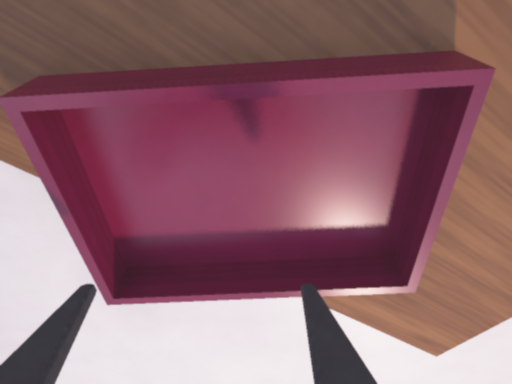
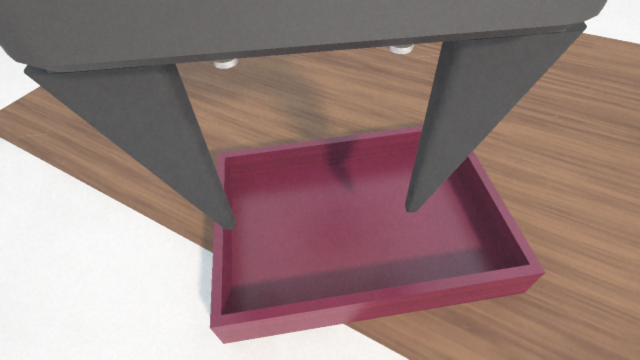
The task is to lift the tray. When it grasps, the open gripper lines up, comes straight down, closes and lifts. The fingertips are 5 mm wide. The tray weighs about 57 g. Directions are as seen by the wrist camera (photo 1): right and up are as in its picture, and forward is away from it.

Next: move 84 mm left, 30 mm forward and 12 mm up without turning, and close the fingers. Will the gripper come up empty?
Yes
